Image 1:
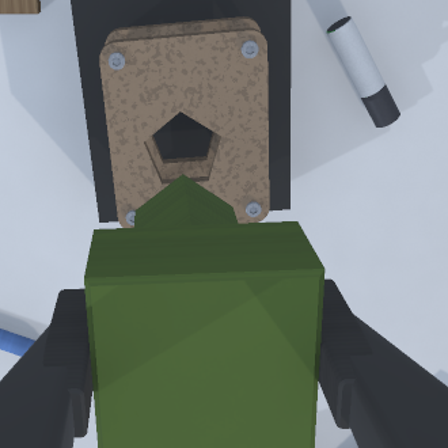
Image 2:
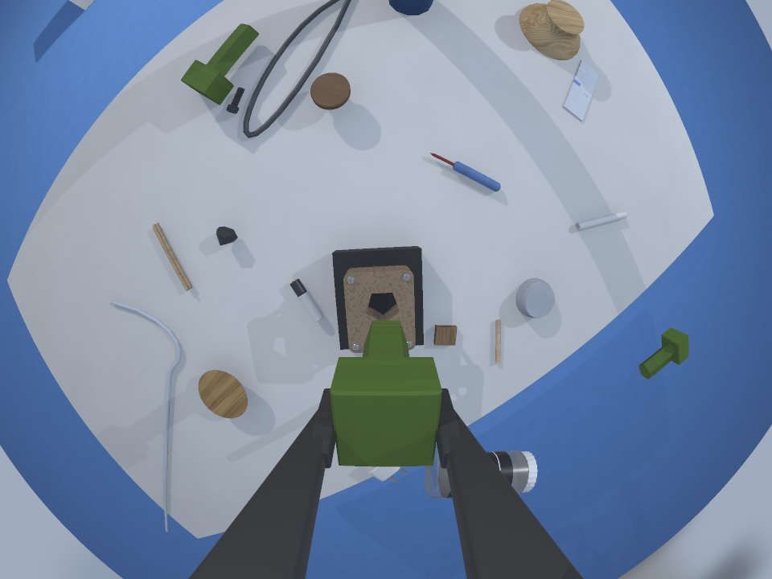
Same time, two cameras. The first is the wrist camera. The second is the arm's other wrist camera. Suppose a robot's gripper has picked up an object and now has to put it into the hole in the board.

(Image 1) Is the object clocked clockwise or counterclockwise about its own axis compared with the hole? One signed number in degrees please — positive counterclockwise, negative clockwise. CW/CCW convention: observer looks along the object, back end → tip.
-3
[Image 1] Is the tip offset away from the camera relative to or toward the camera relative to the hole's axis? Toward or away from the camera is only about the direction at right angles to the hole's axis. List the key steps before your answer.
Image 1: tip at (183, 222), hole at (183, 151)
Image 2: tip at (386, 336), hole at (382, 307)
Let g be the gap along the axis, d the offset away from image 1's camera, and s the offset to the right in image 1
s ≈ -0.2 mm
In image 1 it looks 18.1 mm out along the axis: 0.31 g + 0.95 d = 18.1
In image 2 it looks 17.1 mm out along the axis: 0.26 g - 0.96 d - 0.1 s = 17.1
Solving: g = 61.7 mm, d = -1.1 mm
=> toward
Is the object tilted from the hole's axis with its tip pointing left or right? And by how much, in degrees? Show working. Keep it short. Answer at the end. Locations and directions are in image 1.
Tip at (183, 222)
50 mm back along its center line: (194, 300)
If it were straight, that would be at (185, 320)
The difference has a component of 9.2 px right
At about 4.95 px/mm, that's 9.2 / 4.95 = 1.9 mm
Its back end leans asin(1.9 / 50) = 2° that way, so its tip points left
=> left, 2°
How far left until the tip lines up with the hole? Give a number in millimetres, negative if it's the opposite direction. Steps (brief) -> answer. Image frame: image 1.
Tip at (183, 222), hole at (183, 151)
Gap along the axis ≈ 61.5 mm
Pushed straight in, it lands at (182, 148)
Its miss has a component of 0.5 px left
Scale that way ≈ 3.02 px/mm
Offset = 0.5 / 3.02 = 0.2 mm
=> -0.2
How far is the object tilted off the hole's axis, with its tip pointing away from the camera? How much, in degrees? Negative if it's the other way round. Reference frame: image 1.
5
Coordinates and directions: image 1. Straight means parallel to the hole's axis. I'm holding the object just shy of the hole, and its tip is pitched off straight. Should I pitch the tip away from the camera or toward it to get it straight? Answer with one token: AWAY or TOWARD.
TOWARD
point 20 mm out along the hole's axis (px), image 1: (183, 172)
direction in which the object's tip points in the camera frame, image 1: [0.01, -0.41, 0.91]
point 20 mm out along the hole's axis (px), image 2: (383, 314)
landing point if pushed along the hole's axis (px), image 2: (382, 308)
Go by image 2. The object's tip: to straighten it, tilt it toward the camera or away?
Away, by 5°.
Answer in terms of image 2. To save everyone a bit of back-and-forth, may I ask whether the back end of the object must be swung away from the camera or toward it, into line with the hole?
Toward
